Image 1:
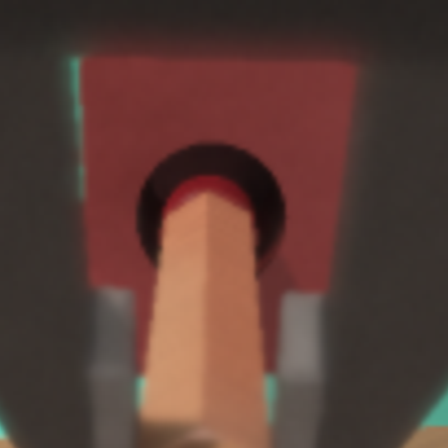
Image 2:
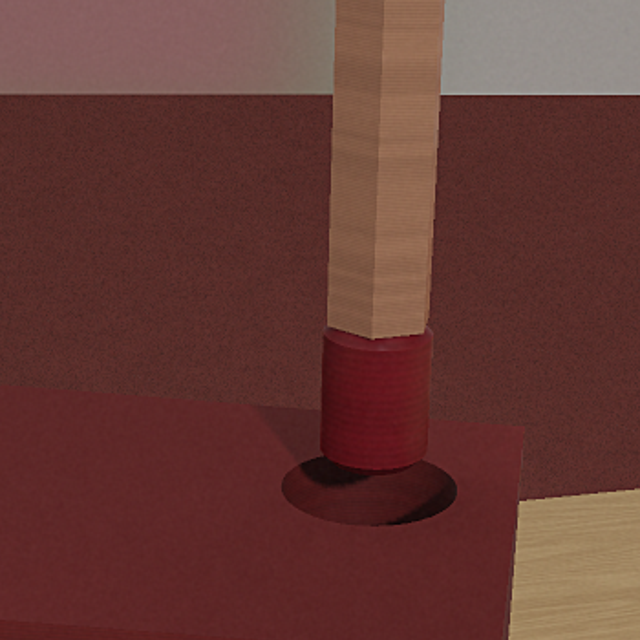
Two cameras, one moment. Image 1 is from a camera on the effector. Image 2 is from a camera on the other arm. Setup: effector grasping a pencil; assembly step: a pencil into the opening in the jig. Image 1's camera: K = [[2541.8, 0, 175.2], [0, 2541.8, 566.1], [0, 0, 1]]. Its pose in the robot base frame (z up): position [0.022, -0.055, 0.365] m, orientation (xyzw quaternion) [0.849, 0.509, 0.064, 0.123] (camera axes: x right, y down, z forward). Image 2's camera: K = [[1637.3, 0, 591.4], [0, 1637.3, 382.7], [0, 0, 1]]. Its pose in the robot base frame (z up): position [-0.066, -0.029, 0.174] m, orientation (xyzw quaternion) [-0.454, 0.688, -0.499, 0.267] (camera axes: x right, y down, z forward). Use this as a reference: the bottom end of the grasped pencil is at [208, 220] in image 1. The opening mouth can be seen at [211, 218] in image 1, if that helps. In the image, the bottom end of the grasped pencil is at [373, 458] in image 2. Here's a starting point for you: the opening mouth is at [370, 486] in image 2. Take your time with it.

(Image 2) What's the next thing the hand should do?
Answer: It's lined up and straight, so push it straight in.
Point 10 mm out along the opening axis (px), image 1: [210, 233]
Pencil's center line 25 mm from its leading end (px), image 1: [208, 261]
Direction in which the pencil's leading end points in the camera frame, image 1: [0.02, -0.28, 0.96]
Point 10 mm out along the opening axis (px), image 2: [374, 377]
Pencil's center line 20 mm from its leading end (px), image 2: [382, 229]
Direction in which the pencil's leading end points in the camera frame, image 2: [-0.08, 0.93, 0.36]
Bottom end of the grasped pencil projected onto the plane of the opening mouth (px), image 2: [372, 488]
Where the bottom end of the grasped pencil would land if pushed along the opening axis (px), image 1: [209, 216]
